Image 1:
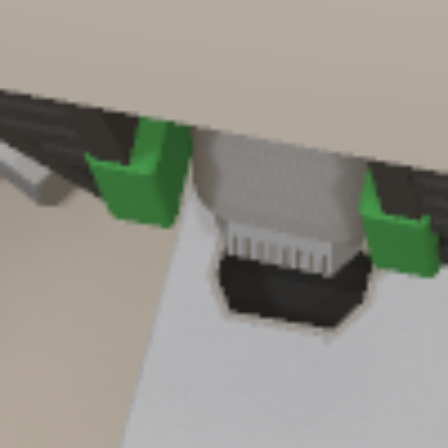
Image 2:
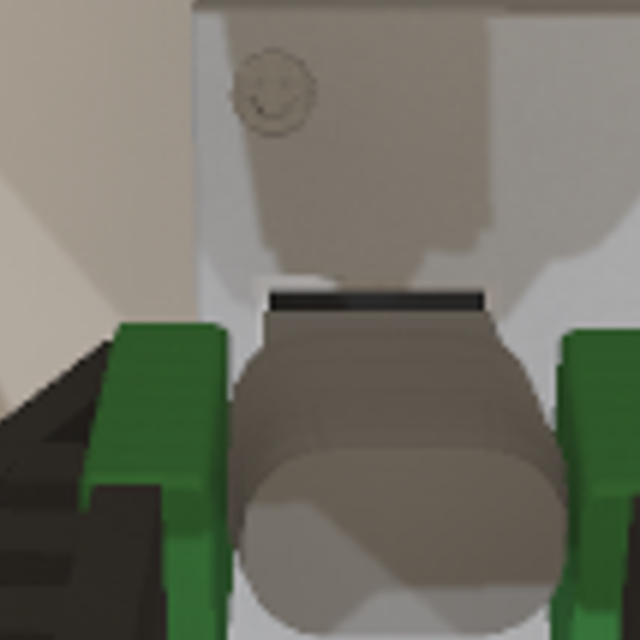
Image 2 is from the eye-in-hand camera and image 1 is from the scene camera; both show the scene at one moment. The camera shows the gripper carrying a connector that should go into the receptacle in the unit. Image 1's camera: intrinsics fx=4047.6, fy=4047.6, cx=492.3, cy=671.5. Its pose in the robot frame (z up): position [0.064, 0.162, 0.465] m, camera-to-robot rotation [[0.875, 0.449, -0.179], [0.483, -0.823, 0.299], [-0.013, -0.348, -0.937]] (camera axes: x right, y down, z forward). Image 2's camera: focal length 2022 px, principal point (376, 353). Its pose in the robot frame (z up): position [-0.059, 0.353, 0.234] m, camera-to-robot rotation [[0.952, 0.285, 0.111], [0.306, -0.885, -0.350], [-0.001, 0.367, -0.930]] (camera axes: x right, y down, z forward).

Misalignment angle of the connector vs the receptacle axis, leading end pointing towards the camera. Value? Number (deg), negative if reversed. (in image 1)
-1
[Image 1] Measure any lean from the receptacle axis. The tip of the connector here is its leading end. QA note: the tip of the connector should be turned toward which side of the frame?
Right
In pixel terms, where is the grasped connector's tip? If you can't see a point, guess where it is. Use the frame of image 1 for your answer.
(290, 227)
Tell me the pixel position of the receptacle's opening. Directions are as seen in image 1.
(291, 280)
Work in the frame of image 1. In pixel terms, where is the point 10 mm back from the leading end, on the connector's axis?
(291, 173)
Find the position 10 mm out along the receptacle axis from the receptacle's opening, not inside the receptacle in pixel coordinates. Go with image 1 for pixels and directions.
(287, 228)
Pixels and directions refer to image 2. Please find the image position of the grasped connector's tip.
(376, 376)
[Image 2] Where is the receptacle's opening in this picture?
(376, 354)
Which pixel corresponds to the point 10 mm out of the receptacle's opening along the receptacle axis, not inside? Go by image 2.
(376, 399)
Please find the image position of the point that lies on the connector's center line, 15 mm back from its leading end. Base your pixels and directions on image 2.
(389, 455)
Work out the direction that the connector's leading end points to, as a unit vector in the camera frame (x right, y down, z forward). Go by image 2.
[-0.05, -0.29, 0.95]
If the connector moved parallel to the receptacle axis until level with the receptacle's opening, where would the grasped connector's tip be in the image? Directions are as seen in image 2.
(376, 339)
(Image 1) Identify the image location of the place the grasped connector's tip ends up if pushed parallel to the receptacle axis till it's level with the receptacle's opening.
(293, 271)
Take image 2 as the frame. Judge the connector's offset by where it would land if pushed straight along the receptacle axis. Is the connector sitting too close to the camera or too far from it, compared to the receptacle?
Too close
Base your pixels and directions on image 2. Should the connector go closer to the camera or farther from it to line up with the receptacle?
Farther
